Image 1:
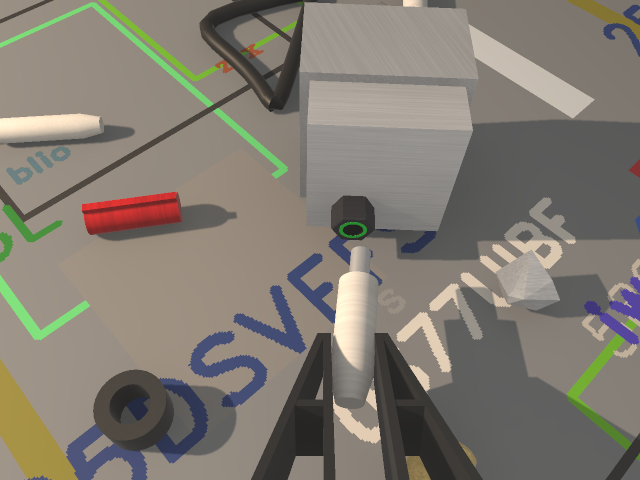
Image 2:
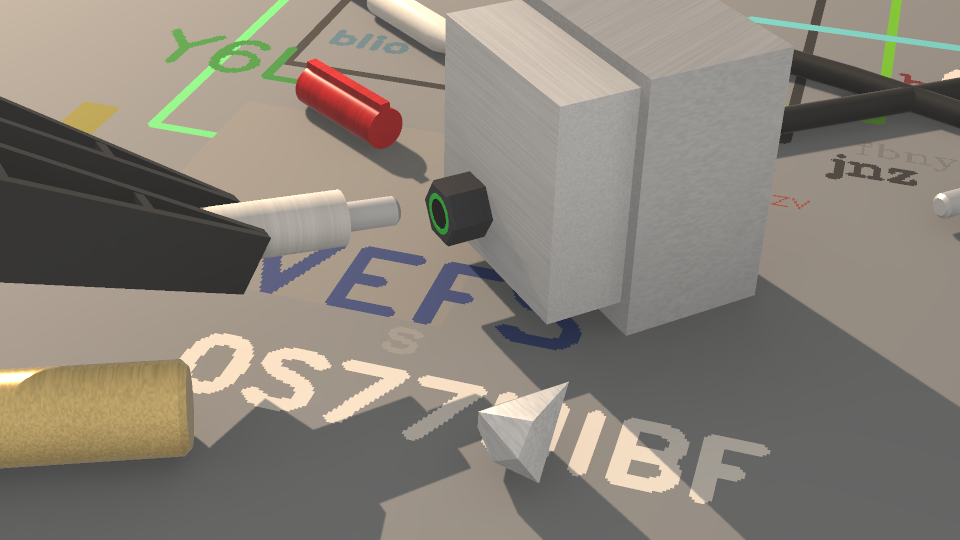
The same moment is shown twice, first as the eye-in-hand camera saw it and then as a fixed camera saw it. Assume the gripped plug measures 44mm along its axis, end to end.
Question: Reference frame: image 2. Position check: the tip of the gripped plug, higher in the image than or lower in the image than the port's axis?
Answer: Higher

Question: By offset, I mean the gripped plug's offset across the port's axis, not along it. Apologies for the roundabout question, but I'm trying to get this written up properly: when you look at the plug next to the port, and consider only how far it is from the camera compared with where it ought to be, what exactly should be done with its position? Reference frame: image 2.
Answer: Move it farther from the camera

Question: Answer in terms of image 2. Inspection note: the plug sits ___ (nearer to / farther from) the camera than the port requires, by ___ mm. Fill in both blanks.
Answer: Nearer to, 4 mm

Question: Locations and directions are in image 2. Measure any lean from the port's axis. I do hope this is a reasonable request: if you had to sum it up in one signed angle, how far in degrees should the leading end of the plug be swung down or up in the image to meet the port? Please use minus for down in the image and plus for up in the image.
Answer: +6°

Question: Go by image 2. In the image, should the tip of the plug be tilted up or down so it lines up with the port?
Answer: up

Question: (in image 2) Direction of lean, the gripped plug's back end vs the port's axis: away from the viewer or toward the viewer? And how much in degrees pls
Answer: Away, 1°

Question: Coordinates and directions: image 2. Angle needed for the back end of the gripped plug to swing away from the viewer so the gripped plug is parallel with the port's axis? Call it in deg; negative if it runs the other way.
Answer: -1
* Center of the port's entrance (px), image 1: (352, 230)
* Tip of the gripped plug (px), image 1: (361, 249)
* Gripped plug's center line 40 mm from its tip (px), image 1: (350, 385)
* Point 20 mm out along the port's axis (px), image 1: (353, 290)
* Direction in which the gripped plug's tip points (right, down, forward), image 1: [0.10, -0.79, 0.61]
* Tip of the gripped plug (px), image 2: (397, 210)
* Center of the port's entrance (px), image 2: (438, 213)
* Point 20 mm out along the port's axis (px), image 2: (343, 238)
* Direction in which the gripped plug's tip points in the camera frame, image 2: [0.91, -0.15, 0.39]
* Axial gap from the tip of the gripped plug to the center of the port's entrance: 10 mm
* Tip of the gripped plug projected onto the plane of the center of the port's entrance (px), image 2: (443, 198)
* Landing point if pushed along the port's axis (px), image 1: (360, 221)

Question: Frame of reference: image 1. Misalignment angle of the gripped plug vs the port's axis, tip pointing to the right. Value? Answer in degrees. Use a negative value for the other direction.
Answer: 4
